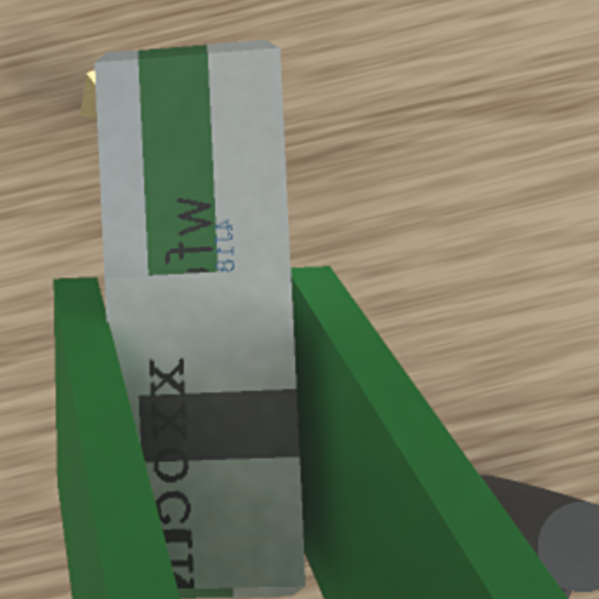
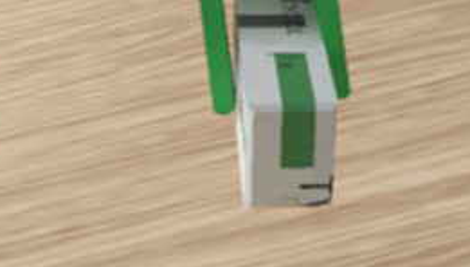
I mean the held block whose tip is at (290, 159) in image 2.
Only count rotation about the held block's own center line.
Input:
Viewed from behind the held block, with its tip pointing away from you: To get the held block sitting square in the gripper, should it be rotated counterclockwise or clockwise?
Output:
clockwise
